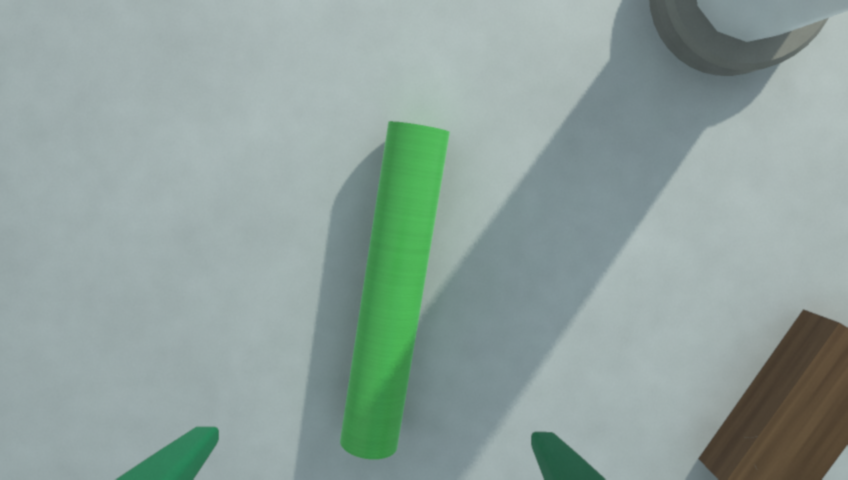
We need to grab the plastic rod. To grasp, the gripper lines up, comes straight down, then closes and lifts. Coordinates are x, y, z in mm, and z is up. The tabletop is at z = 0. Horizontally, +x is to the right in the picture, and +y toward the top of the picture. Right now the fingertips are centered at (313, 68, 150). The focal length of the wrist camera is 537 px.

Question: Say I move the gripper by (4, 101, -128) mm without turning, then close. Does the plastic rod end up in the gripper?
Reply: No

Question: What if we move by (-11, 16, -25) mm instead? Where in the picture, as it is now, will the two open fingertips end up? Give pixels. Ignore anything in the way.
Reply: (212, 352) and (485, 357)
